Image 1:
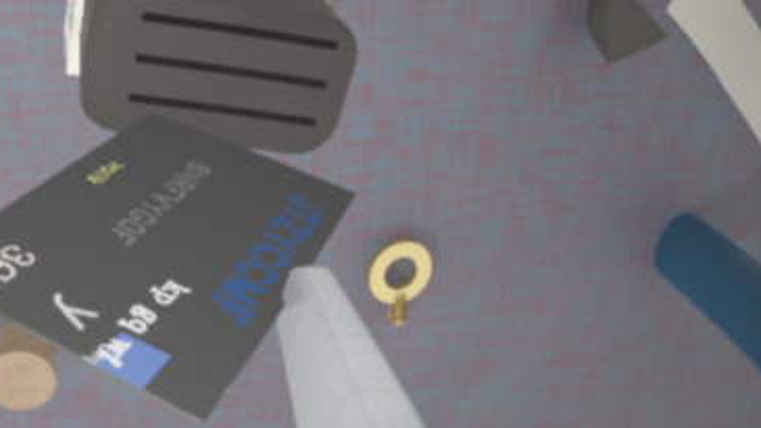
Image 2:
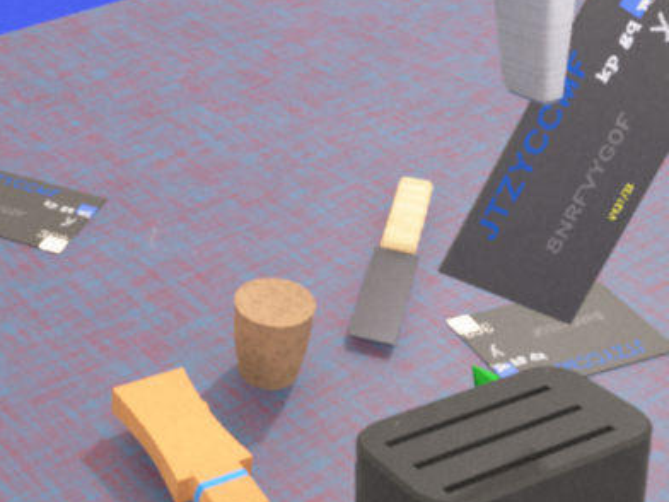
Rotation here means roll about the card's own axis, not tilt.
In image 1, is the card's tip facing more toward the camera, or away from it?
away

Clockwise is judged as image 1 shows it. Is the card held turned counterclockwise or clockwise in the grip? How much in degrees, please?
1° clockwise
